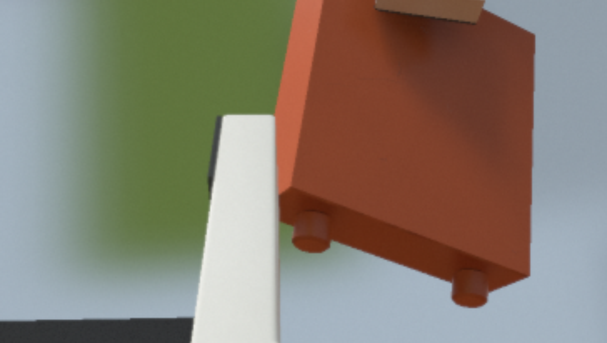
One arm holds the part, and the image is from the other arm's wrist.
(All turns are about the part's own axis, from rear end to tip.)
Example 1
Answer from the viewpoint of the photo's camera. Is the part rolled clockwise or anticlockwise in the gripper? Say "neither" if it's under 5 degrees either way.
Clockwise

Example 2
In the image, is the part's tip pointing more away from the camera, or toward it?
Toward

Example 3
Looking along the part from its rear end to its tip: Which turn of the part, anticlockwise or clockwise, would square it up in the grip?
Clockwise

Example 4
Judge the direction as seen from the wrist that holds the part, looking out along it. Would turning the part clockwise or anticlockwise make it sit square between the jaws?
Clockwise

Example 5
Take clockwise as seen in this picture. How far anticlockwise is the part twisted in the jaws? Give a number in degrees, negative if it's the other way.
-24
